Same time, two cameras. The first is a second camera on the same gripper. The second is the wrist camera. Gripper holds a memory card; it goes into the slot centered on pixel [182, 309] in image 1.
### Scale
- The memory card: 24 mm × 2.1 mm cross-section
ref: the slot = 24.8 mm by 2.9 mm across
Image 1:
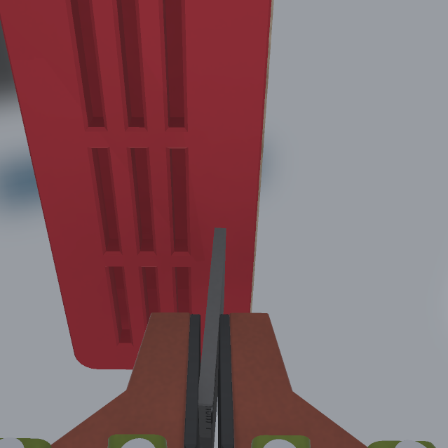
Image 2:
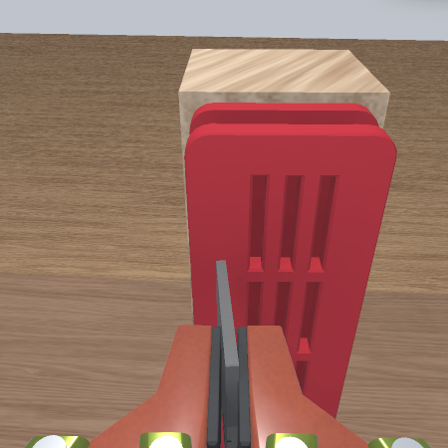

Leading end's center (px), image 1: (219, 268)
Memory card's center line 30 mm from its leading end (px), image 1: (206, 426)
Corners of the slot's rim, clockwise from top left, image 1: (174, 268), (188, 268), (190, 345), (178, 345)
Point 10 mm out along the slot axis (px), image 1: (180, 345)
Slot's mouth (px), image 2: (257, 226)
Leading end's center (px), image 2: (221, 305)
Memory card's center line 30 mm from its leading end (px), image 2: (231, 412)
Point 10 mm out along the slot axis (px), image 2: (260, 255)
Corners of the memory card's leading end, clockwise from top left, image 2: (216, 260), (225, 259), (226, 346), (217, 346)
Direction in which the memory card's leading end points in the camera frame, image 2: [-0.07, -0.39, 0.92]
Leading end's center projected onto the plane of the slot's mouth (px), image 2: (221, 287)
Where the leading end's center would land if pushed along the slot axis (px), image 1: (219, 248)

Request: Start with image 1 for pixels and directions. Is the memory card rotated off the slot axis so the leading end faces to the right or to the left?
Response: Right

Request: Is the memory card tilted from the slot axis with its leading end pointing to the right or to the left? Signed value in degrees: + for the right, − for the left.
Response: 4

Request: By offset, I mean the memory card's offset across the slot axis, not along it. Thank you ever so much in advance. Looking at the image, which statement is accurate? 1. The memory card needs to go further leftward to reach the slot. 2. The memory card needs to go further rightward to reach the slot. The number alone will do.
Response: 1

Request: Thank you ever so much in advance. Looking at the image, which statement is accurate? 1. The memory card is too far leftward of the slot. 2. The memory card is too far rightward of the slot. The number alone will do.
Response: 2

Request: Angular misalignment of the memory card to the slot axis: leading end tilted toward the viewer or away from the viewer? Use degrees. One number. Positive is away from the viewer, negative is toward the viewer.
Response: -10

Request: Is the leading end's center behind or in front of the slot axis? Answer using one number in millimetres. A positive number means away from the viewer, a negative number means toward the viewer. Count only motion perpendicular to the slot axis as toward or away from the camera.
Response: -18

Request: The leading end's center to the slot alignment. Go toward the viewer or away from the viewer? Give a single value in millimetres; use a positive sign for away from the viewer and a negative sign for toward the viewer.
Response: 18

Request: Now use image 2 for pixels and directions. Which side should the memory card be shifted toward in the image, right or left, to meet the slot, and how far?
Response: Right, 9 mm
